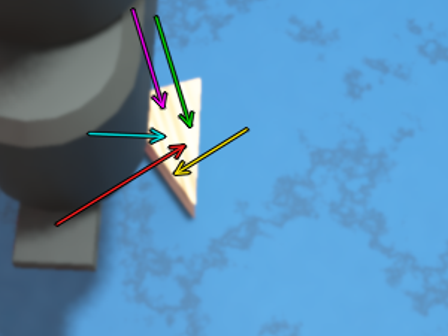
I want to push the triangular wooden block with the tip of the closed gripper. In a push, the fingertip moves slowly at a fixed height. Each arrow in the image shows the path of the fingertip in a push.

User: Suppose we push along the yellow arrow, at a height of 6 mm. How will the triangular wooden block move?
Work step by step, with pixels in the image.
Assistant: The push goes from (246, 129) to (175, 173).
In the image, it goes mostly left.
The center of mass is at (171, 134).
The push's line passes below the center of mass.
Pushing left, below the center of mass, turns it clockwise.
Answer: It slides, and turns clockwise by about 30° (seen from above).
